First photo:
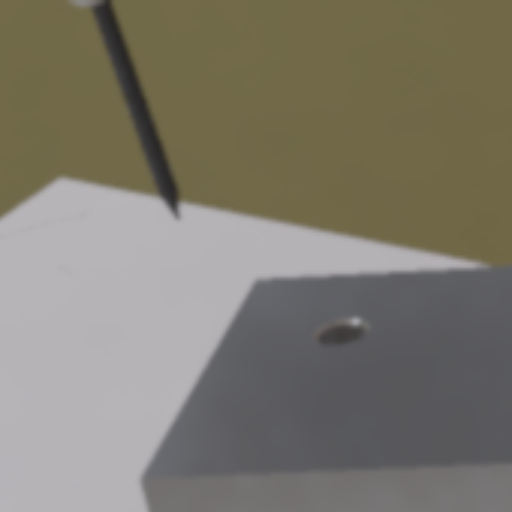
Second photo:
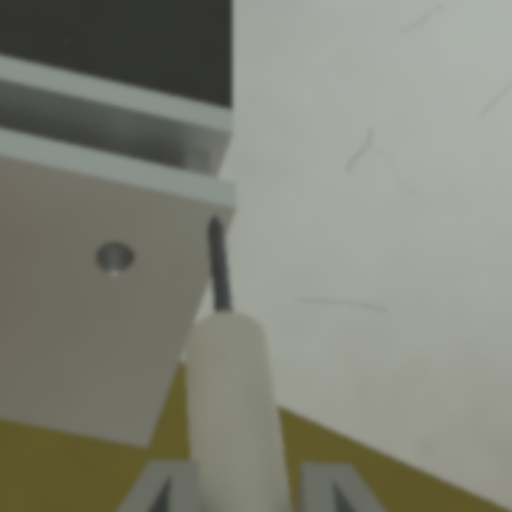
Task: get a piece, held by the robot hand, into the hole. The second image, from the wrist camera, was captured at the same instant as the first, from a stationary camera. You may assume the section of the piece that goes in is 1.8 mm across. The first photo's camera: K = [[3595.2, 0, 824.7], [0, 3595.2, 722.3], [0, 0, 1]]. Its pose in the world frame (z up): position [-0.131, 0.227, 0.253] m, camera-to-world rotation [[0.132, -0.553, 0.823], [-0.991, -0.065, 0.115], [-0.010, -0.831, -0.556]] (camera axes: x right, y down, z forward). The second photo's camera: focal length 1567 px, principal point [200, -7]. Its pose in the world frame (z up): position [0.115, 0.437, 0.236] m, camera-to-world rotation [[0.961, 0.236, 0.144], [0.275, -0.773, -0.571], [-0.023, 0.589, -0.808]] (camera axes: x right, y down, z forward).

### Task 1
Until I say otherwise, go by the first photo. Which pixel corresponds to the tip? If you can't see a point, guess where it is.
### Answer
[178, 219]

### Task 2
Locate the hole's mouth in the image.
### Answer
[341, 332]

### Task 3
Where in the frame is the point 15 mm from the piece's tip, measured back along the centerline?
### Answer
[122, 62]

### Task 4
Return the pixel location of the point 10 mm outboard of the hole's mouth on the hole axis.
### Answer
[318, 227]

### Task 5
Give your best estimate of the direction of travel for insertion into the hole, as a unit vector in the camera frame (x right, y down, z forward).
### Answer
[0.12, 0.83, 0.54]

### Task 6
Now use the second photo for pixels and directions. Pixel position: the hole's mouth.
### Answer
[115, 258]

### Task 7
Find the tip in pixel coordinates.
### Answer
[214, 215]

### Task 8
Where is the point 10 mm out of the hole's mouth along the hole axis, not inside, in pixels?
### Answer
[111, 317]

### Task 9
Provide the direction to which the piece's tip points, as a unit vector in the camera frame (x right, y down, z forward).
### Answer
[-0.04, -0.40, 0.91]

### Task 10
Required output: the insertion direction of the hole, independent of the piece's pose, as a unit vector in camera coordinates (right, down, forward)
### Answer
[-0.01, -0.50, 0.87]

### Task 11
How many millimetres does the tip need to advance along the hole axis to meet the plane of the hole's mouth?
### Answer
8 mm

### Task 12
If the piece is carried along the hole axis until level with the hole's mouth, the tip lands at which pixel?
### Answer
[213, 170]

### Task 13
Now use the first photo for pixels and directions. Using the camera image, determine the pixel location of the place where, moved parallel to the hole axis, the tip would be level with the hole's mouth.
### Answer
[198, 301]

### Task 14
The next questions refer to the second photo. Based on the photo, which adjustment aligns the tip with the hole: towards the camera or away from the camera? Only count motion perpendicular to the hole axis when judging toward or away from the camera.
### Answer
Away

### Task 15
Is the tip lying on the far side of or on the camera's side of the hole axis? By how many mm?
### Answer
Camera's side, 13 mm

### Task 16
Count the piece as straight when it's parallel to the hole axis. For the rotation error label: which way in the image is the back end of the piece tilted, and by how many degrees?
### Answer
Right, 2°

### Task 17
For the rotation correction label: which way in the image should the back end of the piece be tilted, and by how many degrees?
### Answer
Left, 2°

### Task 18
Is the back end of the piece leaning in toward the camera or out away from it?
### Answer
toward

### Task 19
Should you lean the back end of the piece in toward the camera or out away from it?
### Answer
away

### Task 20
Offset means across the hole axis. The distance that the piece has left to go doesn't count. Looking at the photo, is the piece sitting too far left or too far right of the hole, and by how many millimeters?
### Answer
Too far right, 11 mm
